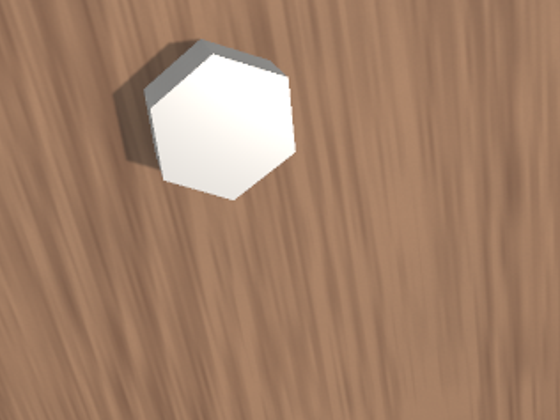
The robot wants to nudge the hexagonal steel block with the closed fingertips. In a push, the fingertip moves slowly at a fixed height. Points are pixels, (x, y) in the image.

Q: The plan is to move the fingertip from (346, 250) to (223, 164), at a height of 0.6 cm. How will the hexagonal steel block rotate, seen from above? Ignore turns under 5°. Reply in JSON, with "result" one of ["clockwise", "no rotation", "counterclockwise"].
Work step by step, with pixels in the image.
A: In the image, it goes mostly left.
The center of mass is at (217, 119). Projected to the push's height, it's at (214, 115).
The push's line passes below the center of mass.
Pushing left, below the center of mass, turns it clockwise.
Answer: {"result": "clockwise"}
